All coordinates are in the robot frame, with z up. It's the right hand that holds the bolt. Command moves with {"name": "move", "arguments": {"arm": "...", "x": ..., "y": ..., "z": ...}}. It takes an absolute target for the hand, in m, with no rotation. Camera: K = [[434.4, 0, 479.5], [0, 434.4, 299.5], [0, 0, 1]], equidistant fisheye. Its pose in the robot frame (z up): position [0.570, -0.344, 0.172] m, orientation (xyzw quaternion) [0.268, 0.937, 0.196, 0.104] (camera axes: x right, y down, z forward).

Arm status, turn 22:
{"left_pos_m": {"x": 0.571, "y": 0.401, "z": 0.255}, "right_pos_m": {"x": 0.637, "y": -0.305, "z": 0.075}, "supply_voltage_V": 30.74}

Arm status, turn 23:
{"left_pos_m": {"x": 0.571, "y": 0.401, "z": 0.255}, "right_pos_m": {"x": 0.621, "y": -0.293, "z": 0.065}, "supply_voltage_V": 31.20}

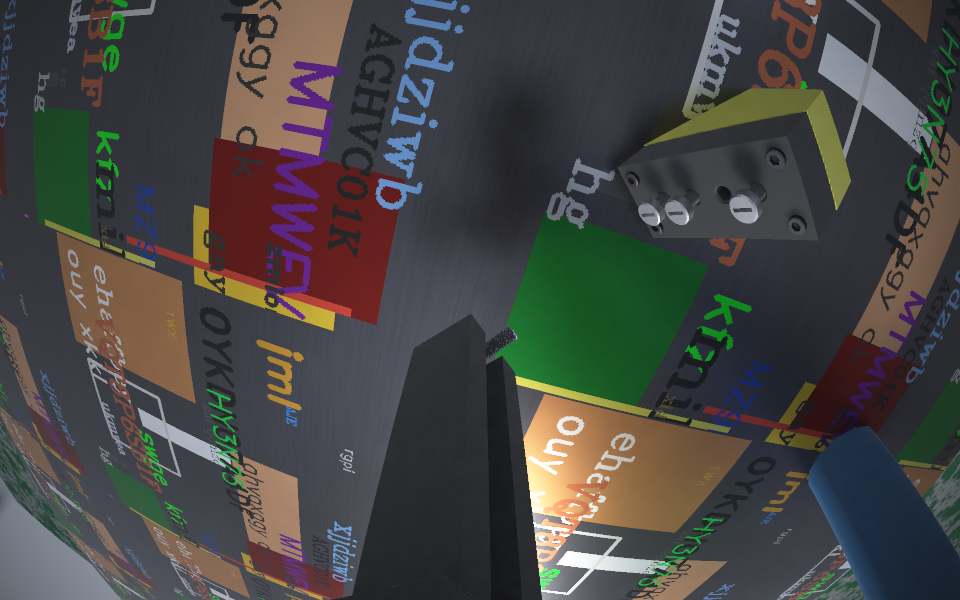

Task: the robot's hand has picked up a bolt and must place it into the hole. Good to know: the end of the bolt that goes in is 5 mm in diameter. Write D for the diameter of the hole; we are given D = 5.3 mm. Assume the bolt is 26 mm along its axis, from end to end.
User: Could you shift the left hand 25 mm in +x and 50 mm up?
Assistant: {"name": "move", "arguments": {"arm": "left", "x": 0.596, "y": 0.401, "z": 0.305}}
